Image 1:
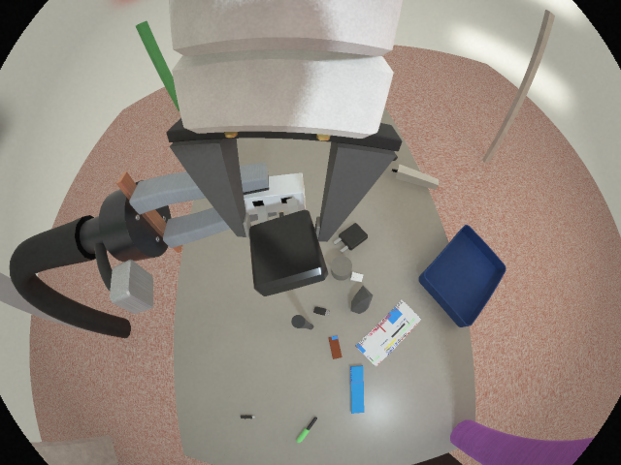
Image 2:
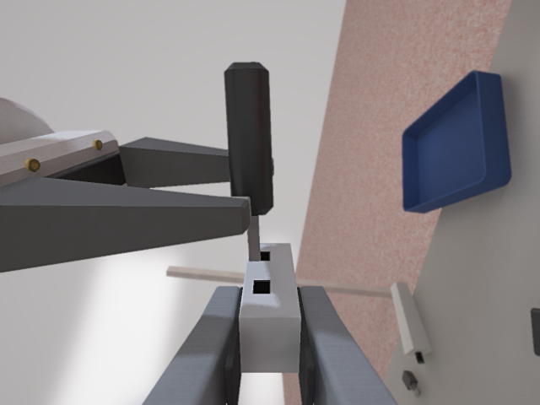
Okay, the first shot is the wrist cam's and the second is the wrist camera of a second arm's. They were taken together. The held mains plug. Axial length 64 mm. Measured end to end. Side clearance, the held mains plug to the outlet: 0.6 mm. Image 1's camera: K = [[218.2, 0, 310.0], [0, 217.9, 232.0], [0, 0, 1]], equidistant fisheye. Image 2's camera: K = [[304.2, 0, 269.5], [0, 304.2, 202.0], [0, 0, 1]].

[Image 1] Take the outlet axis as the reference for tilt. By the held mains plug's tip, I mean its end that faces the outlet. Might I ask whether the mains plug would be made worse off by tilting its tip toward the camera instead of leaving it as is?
No
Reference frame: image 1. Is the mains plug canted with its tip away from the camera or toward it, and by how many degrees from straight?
Tip away from the camera, 5°
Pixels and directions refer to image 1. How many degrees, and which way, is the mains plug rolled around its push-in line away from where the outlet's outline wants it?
6° counterclockwise.
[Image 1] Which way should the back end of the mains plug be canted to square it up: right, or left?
It should be canted left.
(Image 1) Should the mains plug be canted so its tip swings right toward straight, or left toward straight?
Right
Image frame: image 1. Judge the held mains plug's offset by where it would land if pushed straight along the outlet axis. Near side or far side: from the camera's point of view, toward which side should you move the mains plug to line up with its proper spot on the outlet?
Far side
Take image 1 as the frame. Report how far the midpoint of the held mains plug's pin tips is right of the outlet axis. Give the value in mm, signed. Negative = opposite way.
3.3
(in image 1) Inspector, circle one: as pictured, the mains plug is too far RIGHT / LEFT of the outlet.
Right
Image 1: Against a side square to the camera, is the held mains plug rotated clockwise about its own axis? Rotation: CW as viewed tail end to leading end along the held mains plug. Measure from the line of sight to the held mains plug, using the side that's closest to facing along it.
No
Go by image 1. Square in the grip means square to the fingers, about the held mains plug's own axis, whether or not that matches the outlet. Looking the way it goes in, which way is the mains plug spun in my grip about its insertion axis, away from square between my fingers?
Counterclockwise
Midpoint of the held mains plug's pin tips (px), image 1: (276, 204)
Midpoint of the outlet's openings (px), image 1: (272, 201)
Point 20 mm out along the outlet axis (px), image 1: (270, 222)
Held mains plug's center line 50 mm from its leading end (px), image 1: (287, 264)
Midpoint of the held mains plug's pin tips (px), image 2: (253, 249)
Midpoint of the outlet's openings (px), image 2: (262, 270)
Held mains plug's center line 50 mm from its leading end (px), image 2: (247, 117)
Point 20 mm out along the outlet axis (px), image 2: (262, 221)
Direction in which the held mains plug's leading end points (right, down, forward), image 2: [0.04, 0.99, 0.15]
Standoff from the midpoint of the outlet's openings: 6.5 mm
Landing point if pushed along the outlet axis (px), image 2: (253, 264)
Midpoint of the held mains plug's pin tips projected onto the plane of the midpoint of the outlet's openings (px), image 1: (277, 197)
